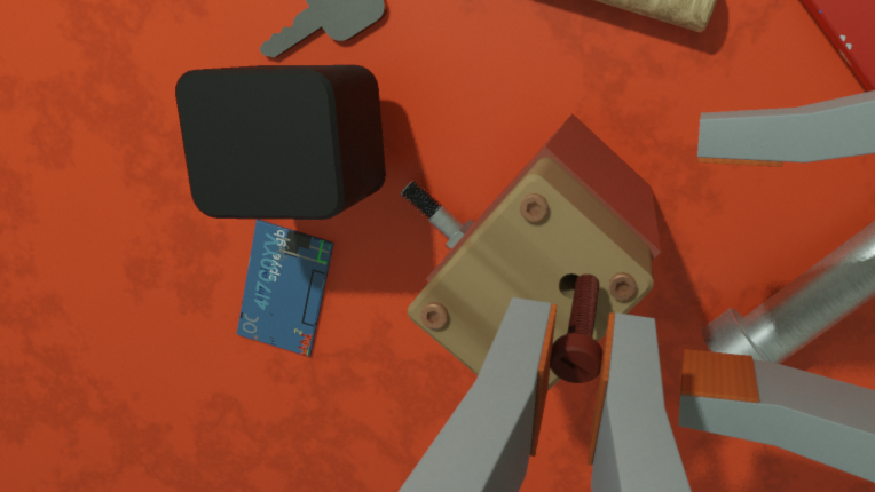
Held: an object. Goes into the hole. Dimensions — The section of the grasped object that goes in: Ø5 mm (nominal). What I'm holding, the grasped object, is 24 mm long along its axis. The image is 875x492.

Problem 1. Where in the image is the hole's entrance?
(571, 286)

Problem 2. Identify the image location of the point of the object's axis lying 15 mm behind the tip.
(580, 332)

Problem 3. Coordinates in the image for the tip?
(587, 282)

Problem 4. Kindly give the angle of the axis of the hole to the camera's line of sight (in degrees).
20°

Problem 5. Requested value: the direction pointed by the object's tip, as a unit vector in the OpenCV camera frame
[0.11, -0.59, 0.80]

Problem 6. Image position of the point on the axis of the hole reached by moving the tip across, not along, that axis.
(570, 293)

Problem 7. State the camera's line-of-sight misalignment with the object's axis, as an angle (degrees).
40°

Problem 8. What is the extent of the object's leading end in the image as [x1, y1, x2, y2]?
[576, 273, 599, 291]

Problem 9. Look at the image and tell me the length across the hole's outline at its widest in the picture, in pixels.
26 px

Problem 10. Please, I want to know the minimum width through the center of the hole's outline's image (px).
25 px

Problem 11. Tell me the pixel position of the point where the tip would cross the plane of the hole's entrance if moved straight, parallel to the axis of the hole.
(589, 275)

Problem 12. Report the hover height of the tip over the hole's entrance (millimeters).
5 mm

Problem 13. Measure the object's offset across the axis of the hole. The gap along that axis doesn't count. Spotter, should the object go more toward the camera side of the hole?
No

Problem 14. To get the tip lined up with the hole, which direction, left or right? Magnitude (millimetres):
Left, 3 mm

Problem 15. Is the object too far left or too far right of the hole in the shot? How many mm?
Right, 3 mm

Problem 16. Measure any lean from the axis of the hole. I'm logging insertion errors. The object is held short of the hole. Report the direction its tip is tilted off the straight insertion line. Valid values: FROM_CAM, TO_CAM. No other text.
TO_CAM

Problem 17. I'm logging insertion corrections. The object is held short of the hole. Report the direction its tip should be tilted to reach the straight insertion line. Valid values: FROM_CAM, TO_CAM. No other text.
FROM_CAM
